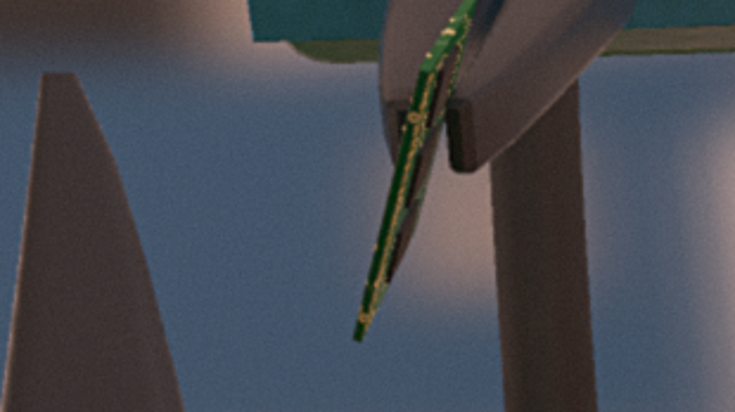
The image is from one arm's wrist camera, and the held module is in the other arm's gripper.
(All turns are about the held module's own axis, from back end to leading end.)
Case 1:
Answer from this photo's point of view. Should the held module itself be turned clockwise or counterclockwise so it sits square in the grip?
counterclockwise
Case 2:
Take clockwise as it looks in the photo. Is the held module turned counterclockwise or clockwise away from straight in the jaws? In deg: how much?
clockwise, 18°
